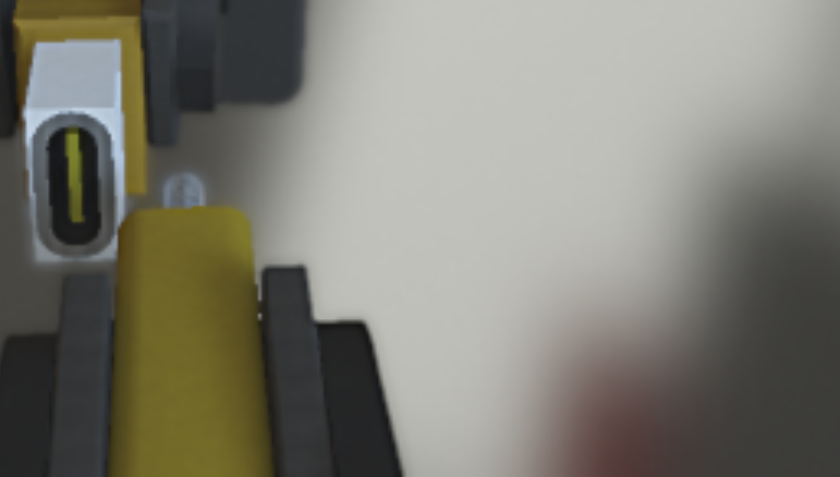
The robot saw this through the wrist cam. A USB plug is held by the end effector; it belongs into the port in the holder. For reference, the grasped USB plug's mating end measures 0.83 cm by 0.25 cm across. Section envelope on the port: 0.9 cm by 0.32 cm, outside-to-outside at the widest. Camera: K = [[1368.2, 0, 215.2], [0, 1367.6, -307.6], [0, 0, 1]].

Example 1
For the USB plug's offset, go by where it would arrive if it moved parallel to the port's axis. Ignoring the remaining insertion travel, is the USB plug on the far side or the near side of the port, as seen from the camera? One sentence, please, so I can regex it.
It is on the far side.

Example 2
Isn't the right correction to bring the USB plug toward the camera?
Yes

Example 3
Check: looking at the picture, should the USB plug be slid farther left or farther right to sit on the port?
Farther left

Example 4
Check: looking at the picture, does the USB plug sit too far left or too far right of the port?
Too far right

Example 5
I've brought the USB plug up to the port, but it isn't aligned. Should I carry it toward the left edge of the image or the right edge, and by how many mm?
The left edge, 7.1 mm
